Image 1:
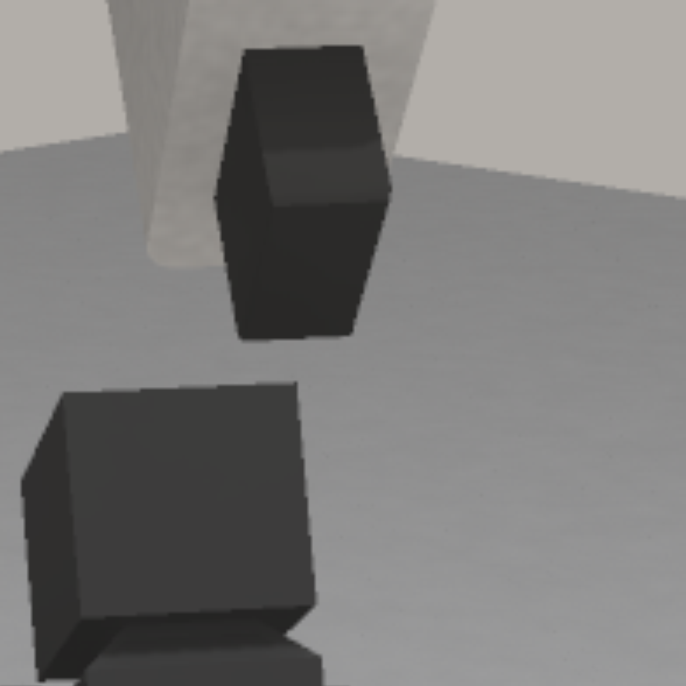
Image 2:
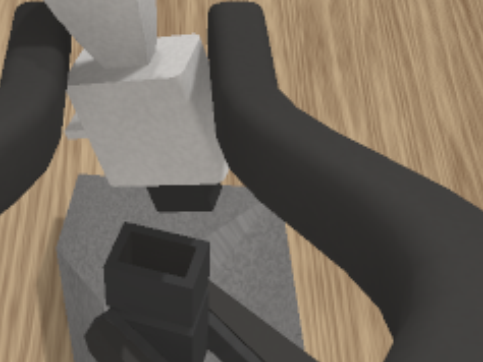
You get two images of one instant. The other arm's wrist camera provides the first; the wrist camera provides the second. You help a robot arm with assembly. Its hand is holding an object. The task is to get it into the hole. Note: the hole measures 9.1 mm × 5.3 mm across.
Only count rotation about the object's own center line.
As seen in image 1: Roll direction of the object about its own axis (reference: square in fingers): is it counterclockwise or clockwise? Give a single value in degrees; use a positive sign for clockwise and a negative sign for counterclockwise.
-21
